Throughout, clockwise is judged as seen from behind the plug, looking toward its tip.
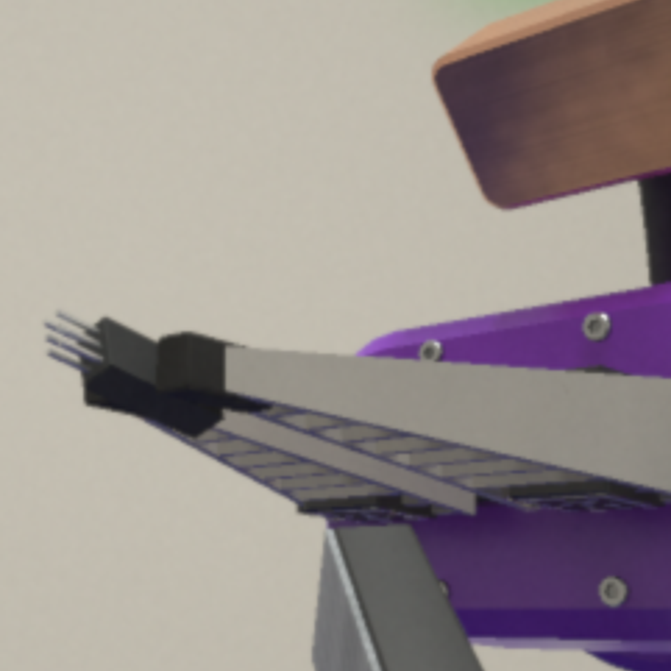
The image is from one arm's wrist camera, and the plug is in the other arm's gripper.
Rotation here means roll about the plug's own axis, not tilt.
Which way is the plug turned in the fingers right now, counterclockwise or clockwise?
clockwise
